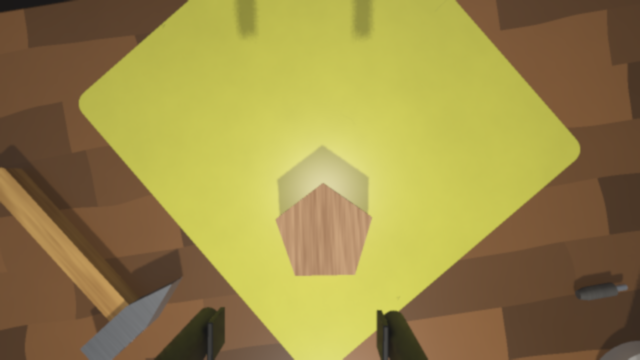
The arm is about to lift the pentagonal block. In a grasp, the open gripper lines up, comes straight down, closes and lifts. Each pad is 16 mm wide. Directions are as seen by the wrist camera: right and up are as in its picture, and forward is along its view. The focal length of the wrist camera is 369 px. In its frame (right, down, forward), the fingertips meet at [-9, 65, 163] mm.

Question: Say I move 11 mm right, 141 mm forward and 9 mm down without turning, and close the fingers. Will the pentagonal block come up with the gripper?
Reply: Yes

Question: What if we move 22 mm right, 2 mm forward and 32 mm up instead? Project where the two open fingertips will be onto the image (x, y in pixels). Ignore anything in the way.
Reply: [274, 251] and [424, 253]

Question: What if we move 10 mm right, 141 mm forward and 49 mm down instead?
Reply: [280, 318] and [362, 319]

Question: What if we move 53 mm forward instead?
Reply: [248, 289] and [362, 291]

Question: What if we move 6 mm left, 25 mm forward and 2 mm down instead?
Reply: [226, 309] and [357, 311]

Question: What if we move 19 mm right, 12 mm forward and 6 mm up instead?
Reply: [272, 301] and [412, 303]

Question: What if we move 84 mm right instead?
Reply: [414, 324] and [566, 327]

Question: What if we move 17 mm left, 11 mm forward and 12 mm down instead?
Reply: [196, 339] and [337, 342]

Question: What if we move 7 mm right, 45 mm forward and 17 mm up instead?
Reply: [259, 263] and [377, 265]
